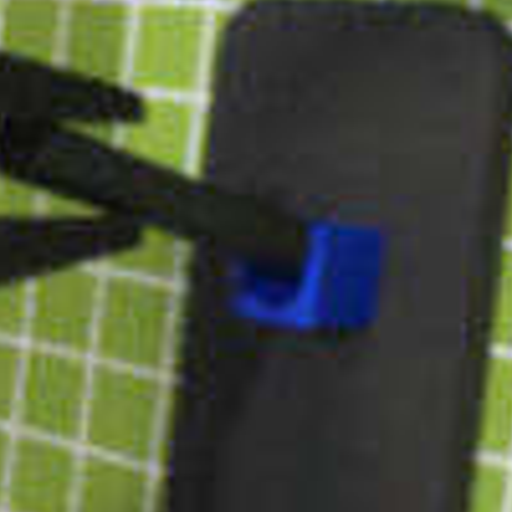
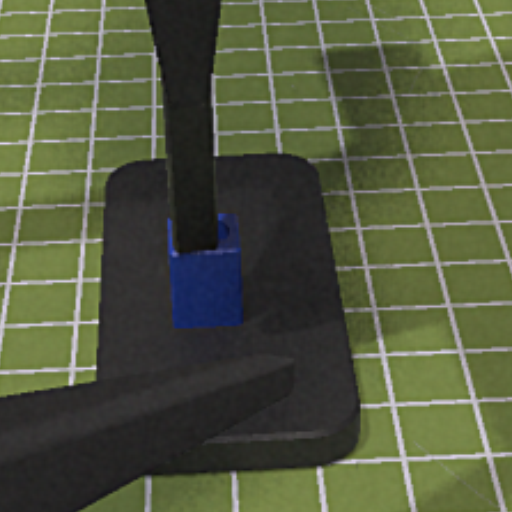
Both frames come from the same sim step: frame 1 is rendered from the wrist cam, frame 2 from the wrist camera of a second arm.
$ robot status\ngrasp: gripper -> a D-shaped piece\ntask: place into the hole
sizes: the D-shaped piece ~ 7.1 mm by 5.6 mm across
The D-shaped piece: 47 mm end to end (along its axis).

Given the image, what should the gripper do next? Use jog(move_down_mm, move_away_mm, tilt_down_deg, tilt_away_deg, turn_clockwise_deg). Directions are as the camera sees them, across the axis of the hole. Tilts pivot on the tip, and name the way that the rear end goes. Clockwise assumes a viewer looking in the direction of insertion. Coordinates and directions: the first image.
jog(3.3, 1.8, 10, 2, 6)
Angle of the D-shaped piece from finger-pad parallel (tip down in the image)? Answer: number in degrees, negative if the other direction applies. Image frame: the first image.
13
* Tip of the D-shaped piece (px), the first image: x=285, y=241
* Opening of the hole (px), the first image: x=273, y=271
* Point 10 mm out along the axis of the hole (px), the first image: x=222, y=272
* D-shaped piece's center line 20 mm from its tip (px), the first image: x=183, y=203
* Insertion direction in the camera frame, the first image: [0.64, 0.04, 0.76]
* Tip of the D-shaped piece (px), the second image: x=195, y=242
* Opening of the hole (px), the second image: x=203, y=232
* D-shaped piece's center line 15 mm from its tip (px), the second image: x=191, y=166
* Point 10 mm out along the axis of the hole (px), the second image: x=200, y=175
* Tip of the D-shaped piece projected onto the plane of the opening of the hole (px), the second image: x=195, y=245
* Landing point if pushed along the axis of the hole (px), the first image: x=288, y=241
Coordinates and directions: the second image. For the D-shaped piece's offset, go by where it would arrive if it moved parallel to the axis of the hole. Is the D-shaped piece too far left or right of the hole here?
left
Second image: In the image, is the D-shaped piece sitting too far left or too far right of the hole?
Left
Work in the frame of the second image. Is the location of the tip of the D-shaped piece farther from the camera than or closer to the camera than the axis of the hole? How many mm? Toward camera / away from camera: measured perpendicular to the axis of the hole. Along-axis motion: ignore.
4 mm closer
